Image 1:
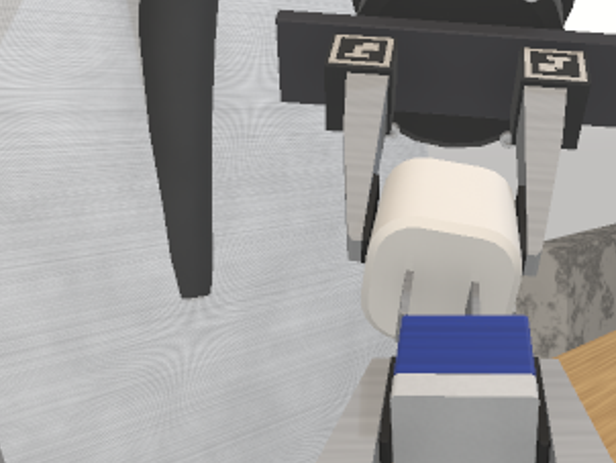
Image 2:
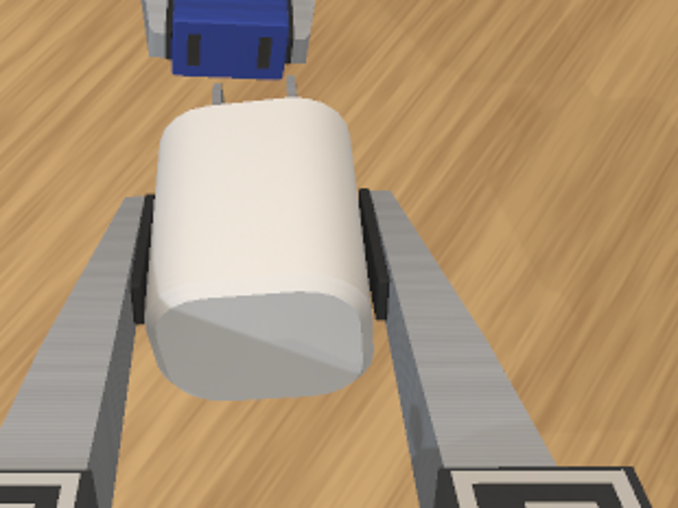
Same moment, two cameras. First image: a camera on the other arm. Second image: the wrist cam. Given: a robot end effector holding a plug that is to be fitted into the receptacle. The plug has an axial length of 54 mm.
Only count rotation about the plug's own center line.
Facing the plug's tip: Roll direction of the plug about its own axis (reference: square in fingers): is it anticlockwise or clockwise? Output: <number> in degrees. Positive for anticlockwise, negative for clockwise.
-6

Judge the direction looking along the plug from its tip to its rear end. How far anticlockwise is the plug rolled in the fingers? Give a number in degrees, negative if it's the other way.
-6

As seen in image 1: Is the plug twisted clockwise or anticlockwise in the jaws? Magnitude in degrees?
Clockwise, 6°

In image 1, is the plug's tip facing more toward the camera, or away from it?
Toward
